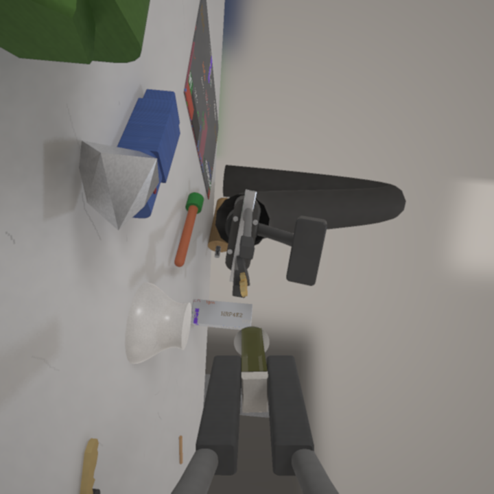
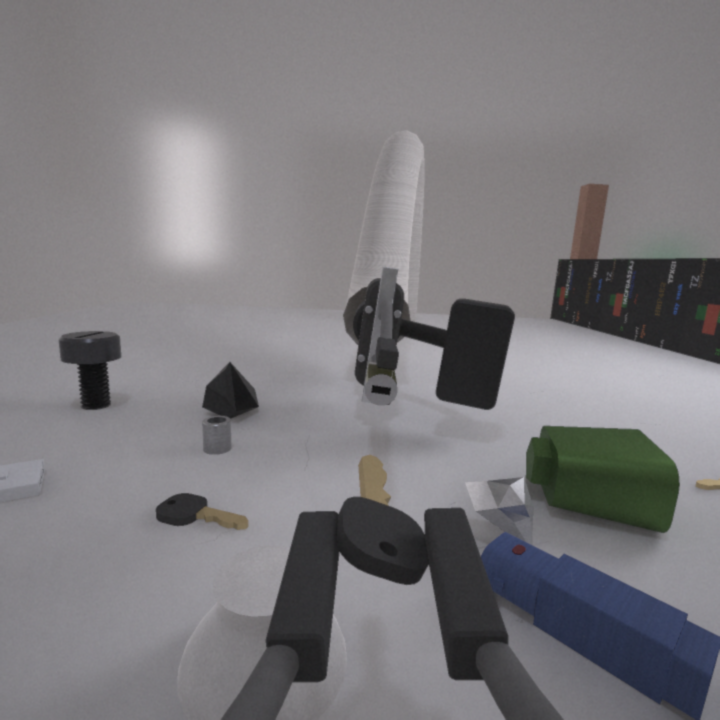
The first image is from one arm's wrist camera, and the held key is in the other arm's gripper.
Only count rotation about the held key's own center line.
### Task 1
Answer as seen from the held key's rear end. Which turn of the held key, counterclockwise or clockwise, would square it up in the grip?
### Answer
counterclockwise

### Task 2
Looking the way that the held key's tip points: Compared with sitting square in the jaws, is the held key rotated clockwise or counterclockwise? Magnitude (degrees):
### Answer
clockwise, 26°

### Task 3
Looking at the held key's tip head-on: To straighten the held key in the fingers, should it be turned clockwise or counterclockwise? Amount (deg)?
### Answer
clockwise, 26°

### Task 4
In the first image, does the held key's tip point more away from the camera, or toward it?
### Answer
toward

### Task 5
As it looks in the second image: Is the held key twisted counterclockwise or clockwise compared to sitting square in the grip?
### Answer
clockwise

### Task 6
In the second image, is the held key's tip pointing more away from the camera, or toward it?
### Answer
away
